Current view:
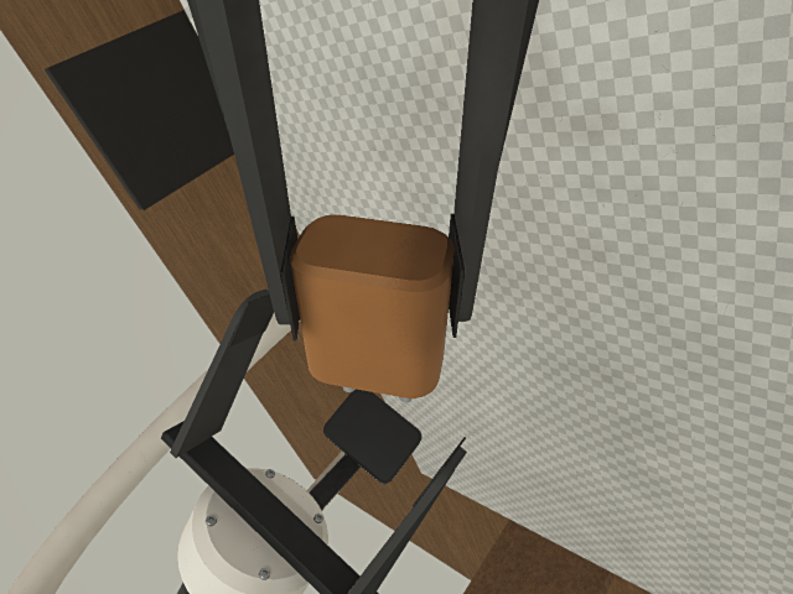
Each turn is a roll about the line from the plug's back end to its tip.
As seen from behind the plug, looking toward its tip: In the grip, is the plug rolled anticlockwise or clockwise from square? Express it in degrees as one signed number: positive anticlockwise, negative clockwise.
-14
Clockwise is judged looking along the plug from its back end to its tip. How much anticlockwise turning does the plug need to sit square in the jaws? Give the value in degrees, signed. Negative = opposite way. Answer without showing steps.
14
